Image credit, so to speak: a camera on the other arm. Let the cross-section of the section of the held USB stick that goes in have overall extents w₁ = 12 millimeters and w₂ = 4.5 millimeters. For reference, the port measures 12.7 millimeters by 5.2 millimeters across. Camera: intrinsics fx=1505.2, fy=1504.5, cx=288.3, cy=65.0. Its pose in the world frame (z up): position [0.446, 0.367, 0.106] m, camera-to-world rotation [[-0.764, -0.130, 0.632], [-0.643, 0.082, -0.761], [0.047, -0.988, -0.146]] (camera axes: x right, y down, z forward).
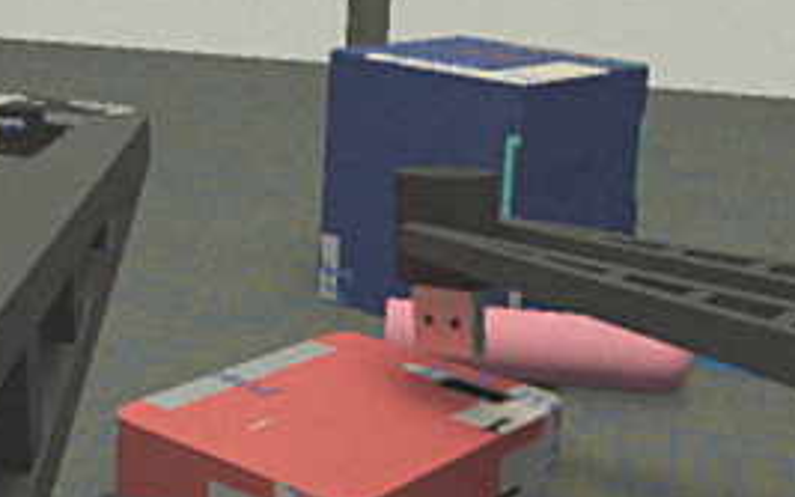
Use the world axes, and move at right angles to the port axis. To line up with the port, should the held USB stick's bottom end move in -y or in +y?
-y
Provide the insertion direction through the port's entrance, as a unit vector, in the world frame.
[0.00, 0.00, -1.00]
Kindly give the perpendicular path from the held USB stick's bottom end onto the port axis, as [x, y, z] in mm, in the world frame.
[0.0, -8.3, 0.0]
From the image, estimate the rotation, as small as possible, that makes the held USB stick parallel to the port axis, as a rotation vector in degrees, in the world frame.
[0, -7, 0]
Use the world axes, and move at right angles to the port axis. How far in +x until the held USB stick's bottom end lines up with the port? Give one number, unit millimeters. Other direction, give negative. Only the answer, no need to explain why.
0.0
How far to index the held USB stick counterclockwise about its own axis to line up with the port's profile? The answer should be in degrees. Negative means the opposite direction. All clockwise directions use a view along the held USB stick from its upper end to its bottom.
-1
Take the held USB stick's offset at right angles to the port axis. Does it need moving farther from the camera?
Yes.
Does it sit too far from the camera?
No.
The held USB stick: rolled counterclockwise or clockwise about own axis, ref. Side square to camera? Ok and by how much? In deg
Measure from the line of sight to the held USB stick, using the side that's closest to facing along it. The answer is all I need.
34 degrees clockwise
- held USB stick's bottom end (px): (450, 351)
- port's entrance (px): (473, 390)
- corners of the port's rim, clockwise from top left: (435, 384), (451, 377), (512, 397), (496, 404)
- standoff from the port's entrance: 9.1 mm
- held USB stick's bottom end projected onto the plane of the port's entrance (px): (446, 402)
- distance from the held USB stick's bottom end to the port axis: 8.3 mm
